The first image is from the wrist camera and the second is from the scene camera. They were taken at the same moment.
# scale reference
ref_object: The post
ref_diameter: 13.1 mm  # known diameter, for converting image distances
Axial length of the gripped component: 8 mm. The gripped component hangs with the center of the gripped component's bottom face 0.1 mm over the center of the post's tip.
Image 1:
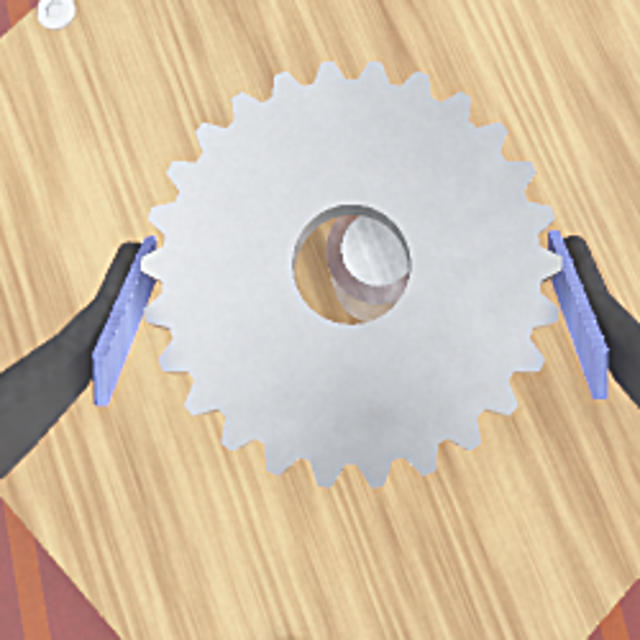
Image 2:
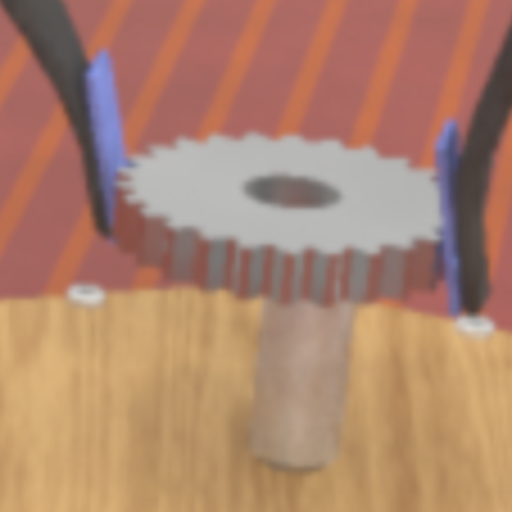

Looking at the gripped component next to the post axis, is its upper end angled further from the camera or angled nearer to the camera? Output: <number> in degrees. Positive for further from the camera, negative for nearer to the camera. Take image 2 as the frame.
0
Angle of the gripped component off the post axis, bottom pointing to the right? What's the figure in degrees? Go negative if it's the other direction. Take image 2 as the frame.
0
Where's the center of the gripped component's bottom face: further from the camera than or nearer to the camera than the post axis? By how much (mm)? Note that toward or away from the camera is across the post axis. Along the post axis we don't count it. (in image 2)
2 mm nearer
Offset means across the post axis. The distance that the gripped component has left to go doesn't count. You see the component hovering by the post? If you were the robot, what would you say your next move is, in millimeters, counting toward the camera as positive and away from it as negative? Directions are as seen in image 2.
-2 mm
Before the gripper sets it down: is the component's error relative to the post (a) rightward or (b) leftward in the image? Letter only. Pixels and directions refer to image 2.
b
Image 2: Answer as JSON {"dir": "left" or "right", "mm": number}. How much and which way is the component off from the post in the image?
{"dir": "left", "mm": 4}
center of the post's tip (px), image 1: (378, 248)
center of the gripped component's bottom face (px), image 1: (352, 271)
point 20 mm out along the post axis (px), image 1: (379, 223)
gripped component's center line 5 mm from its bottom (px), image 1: (351, 266)
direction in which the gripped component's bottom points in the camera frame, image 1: [0.01, 0.33, 0.94]
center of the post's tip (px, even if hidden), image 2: (315, 244)
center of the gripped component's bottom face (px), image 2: (286, 244)
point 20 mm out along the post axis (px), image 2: (329, 109)
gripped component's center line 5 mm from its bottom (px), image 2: (289, 210)
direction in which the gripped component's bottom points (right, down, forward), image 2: [-0.05, 0.92, 0.38]
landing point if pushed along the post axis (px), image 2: (286, 245)
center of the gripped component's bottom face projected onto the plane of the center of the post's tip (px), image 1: (352, 271)
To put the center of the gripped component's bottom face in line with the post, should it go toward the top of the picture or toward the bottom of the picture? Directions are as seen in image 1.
up
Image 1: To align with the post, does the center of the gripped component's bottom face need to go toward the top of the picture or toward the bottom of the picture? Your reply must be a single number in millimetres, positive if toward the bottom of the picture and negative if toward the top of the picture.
-3
